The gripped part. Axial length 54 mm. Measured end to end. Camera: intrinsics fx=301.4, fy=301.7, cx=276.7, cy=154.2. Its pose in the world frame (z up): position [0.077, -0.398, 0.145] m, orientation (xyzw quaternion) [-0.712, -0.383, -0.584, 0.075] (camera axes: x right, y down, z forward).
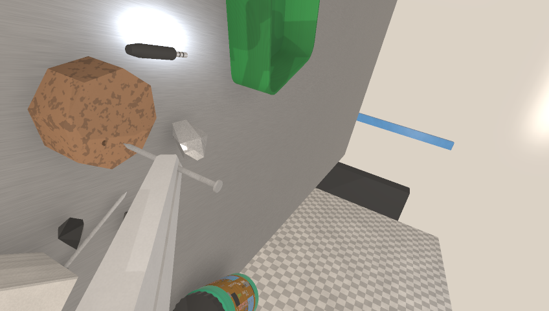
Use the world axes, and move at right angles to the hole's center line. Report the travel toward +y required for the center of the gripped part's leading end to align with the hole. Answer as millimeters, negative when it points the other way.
-2.5

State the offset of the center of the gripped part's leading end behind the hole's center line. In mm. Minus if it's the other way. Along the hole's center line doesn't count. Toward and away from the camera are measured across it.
-1.4

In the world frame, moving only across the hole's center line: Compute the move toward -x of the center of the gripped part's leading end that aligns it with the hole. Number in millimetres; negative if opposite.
-2.6

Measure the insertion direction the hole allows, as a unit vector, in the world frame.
[0.00, 0.00, -1.00]

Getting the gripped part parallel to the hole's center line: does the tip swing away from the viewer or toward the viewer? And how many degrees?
0°

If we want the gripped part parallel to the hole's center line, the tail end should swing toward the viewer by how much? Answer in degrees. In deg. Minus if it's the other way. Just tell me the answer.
0

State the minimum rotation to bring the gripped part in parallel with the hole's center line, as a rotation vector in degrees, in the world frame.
[0, 0, 0]

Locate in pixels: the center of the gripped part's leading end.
(123, 143)

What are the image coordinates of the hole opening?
(104, 142)

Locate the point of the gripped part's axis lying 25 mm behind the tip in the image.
(164, 162)

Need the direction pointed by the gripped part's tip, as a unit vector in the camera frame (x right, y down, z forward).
[-0.89, -0.34, 0.31]

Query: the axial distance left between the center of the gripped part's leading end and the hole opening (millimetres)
11.6

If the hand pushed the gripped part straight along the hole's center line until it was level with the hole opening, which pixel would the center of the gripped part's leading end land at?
(106, 135)

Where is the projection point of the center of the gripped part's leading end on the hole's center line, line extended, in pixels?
(122, 151)

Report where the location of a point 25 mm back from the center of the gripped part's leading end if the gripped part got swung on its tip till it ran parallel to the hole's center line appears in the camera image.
(164, 162)
